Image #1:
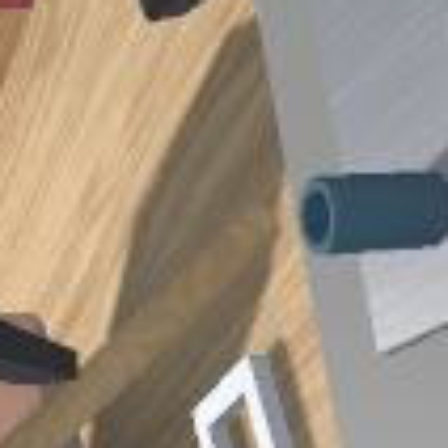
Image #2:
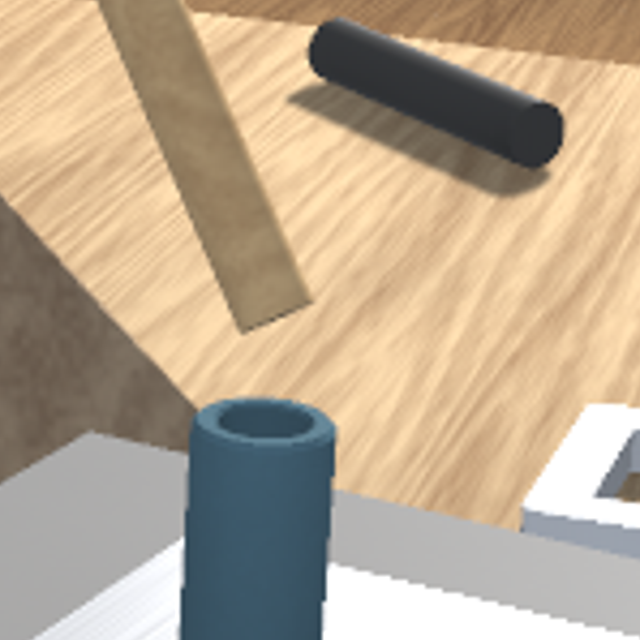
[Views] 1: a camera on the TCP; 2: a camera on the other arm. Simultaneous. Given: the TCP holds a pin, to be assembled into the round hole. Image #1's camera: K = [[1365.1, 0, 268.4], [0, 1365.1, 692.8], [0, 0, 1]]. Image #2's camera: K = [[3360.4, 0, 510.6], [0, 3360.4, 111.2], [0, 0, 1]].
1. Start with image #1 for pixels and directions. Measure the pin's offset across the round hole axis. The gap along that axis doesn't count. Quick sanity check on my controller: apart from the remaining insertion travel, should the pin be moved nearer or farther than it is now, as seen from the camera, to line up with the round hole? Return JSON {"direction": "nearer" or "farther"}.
{"direction": "nearer"}
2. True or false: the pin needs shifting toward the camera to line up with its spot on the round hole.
True
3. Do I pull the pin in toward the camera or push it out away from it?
Pull it in toward the camera, 0.8 mm.
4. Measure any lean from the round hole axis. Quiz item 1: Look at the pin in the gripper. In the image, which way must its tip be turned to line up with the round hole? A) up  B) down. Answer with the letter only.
B
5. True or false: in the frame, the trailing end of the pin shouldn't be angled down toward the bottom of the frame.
True
